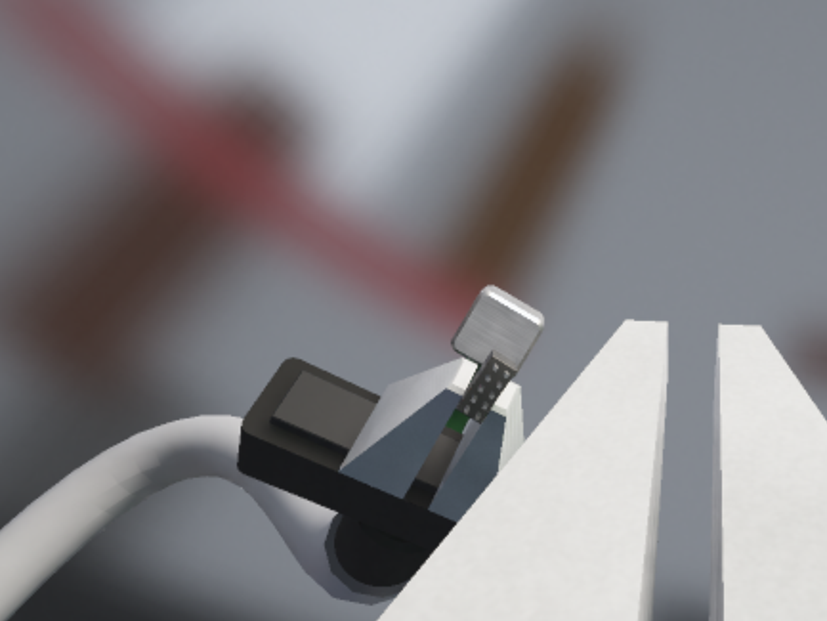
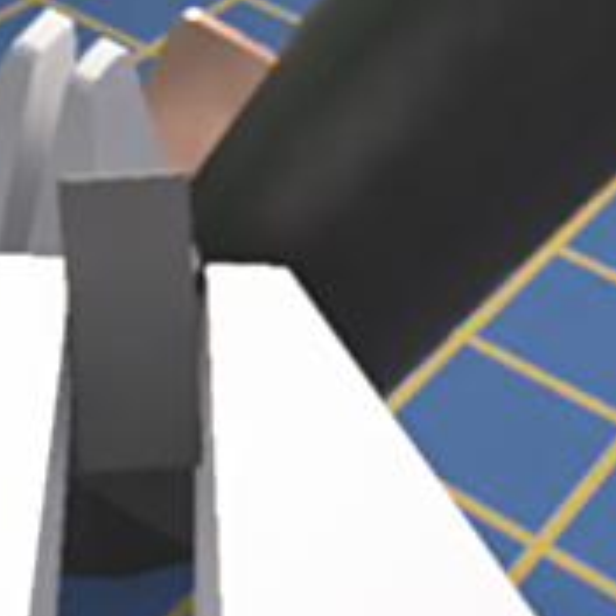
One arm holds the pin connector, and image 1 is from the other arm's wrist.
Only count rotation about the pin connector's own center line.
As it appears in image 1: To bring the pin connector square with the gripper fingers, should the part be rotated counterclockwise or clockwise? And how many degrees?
counterclockwise, 6°
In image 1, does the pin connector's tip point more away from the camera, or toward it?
toward
